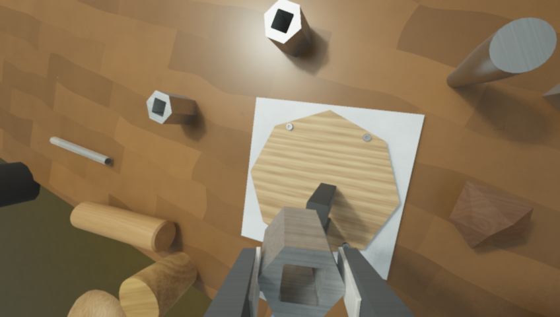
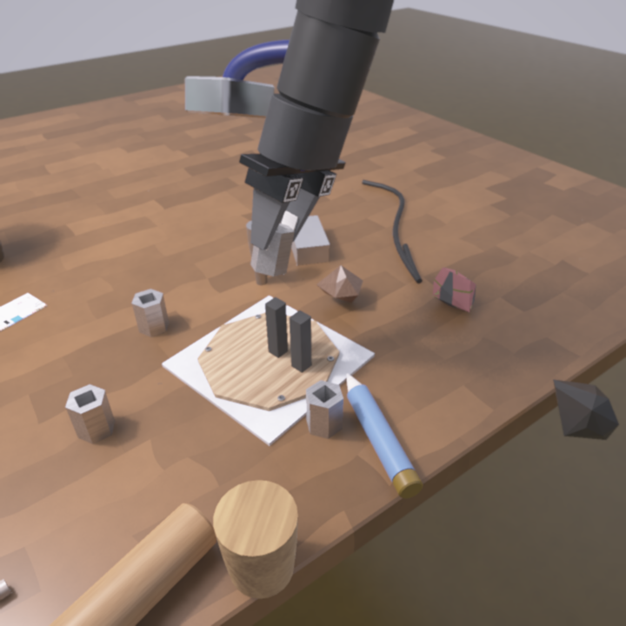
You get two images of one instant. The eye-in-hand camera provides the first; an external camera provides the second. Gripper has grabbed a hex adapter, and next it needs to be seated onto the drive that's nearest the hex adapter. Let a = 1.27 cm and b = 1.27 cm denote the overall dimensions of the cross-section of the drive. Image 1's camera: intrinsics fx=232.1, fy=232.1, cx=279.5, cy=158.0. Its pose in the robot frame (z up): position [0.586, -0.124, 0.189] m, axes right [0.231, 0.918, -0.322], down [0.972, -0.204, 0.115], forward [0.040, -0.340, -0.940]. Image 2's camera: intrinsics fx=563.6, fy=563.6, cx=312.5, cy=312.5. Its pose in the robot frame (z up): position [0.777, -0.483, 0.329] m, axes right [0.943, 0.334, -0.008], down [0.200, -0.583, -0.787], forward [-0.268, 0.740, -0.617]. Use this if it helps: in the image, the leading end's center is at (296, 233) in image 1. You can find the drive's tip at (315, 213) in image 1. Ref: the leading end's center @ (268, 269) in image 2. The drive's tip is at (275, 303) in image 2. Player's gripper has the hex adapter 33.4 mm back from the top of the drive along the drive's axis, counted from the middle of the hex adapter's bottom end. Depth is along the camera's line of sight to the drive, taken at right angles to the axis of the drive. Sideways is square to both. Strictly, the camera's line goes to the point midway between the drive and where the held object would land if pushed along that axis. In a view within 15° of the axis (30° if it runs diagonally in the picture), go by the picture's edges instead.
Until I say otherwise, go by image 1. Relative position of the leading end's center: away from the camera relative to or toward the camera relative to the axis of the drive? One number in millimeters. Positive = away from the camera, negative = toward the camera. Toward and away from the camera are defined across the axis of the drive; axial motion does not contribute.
-0.5
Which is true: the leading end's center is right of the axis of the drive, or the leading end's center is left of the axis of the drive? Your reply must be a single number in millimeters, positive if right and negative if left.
-3.7
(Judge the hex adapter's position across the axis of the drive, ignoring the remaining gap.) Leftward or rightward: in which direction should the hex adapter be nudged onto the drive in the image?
Rightward
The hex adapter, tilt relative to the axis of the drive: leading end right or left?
Left
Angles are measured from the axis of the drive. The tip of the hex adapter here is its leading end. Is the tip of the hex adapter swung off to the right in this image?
No.
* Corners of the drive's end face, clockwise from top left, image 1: (306, 200), (328, 206), (324, 226), (303, 221)
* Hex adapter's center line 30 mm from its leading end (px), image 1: (300, 278)
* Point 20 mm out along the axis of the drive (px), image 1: (308, 227)
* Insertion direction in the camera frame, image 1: [0.32, -0.12, 0.94]
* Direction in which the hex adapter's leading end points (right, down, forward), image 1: [0.02, -0.16, 0.99]
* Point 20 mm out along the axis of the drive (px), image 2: (274, 282)
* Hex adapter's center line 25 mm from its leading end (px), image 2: (274, 237)
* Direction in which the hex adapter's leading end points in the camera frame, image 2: [-0.20, 0.89, 0.40]
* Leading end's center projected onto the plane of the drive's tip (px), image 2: (270, 304)
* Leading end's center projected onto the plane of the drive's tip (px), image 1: (310, 209)
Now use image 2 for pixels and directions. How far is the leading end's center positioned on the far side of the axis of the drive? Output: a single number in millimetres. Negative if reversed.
-1.0
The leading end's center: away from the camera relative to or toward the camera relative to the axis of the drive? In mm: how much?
Toward, 1.0 mm
